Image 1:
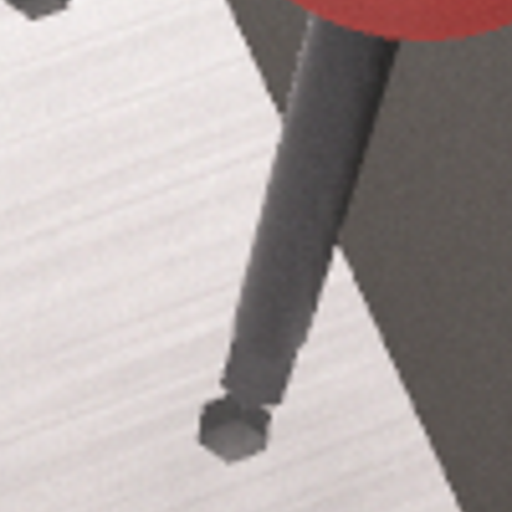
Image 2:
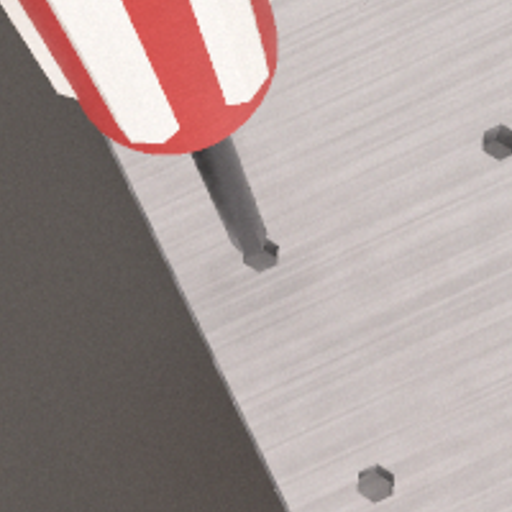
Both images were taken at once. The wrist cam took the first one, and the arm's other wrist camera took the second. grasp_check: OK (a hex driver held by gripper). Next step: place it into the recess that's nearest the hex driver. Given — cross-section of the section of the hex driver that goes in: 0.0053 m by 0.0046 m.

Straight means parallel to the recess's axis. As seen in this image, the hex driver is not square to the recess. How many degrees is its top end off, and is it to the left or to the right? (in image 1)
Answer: 6 degrees, to the right

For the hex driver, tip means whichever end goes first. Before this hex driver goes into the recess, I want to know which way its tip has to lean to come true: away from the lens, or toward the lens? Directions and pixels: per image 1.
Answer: Away from the lens

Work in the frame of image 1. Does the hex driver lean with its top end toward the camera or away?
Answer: away

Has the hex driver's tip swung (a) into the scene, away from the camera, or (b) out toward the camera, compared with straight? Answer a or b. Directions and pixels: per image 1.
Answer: b

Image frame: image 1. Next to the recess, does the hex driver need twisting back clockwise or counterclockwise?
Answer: counterclockwise

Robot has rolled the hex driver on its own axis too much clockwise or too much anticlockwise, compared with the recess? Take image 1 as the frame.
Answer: clockwise

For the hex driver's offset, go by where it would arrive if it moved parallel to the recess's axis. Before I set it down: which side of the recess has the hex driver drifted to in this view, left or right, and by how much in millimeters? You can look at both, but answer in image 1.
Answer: Right, 1.5 millimeters

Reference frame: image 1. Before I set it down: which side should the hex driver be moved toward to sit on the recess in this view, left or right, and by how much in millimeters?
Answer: Left, 1.5 millimeters
